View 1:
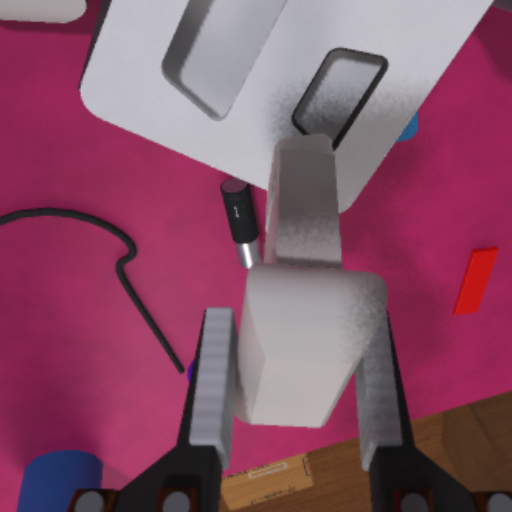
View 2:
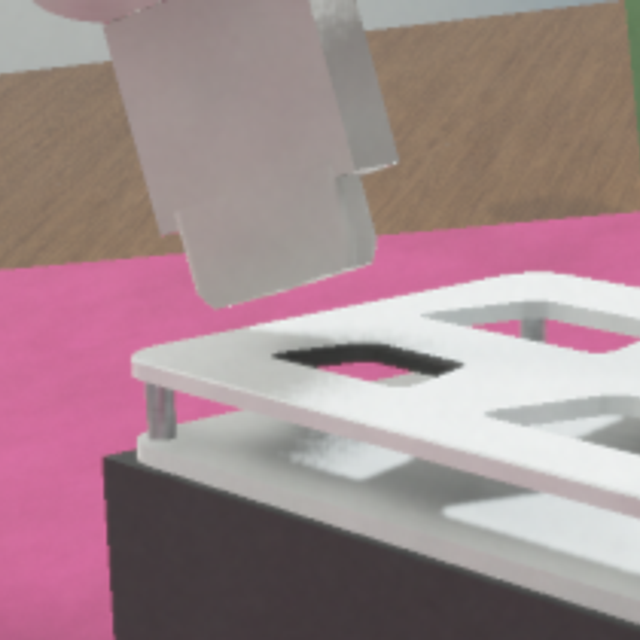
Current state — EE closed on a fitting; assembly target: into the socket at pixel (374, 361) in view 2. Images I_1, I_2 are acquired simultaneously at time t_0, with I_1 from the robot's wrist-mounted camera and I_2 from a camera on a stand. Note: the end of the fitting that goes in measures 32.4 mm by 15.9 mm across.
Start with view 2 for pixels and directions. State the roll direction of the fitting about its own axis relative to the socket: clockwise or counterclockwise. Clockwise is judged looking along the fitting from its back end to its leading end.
Counterclockwise
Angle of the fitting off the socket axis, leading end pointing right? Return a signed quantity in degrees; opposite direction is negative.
13
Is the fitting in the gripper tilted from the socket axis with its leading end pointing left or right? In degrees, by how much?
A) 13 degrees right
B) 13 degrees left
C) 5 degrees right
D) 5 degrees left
A
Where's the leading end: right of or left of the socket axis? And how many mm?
Left, 11.4 mm
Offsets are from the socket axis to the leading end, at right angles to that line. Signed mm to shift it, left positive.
-11.4 mm
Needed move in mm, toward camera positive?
19.0 mm
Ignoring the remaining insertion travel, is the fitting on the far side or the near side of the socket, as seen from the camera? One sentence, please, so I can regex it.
It is on the far side.
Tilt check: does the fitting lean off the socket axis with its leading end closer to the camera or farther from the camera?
Closer
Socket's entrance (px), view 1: (335, 98)
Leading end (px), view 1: (296, 166)
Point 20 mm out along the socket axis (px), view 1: (347, 123)
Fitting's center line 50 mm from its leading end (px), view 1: (296, 312)
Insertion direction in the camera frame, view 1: [-0.10, -0.52, 0.85]
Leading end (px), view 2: (301, 284)
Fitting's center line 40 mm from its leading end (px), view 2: (236, 47)
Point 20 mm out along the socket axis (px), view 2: (370, 237)
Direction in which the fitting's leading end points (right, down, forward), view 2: [0.27, 0.96, 0.11]
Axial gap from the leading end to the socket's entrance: 9.4 mm
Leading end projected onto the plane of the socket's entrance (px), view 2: (303, 340)
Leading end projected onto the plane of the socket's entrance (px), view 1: (293, 153)
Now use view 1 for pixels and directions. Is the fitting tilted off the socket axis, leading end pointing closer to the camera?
Yes
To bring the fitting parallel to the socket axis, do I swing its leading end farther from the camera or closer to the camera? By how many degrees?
Farther, 15 degrees
